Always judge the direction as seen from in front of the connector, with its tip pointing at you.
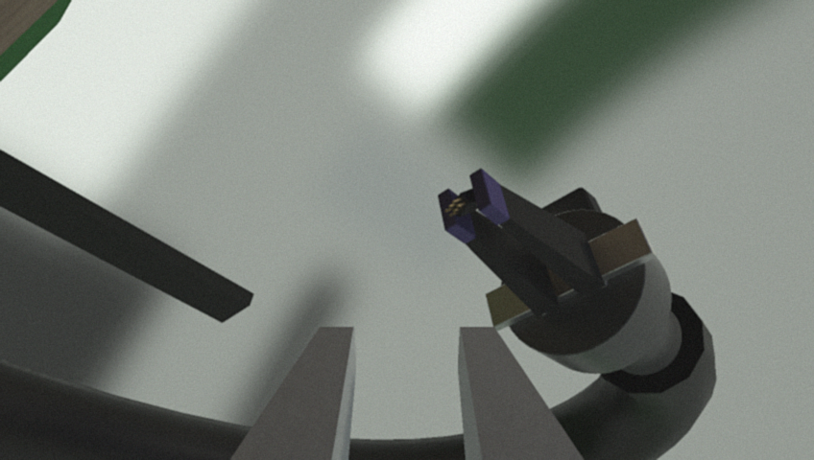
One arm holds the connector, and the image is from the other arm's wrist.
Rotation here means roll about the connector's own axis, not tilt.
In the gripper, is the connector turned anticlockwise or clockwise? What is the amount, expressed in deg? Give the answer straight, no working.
Anticlockwise, 18°
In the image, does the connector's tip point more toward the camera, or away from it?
Toward
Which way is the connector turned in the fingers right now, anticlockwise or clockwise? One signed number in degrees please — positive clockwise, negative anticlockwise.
-18
